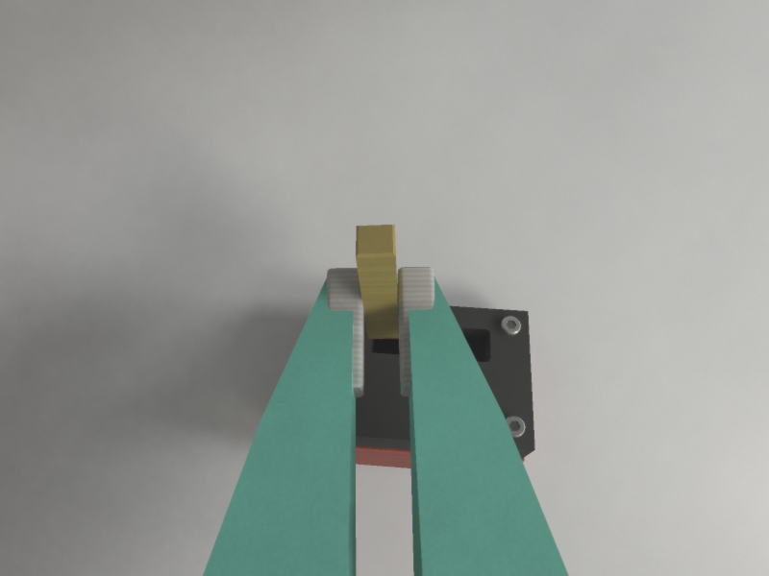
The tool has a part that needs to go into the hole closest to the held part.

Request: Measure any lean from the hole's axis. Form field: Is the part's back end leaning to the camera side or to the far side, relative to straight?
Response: The back end leans 5° to the far side.

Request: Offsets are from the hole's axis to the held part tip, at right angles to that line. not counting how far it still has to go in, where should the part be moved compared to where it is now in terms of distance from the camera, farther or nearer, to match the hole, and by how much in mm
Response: farther, 1.7 mm

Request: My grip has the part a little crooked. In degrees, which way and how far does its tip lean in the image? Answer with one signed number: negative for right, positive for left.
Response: -2°

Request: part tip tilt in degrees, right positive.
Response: 2

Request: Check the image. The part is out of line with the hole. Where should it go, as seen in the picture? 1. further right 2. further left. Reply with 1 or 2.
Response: 1

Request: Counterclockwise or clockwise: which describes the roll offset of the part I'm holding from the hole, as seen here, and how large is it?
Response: Counterclockwise, 5°.
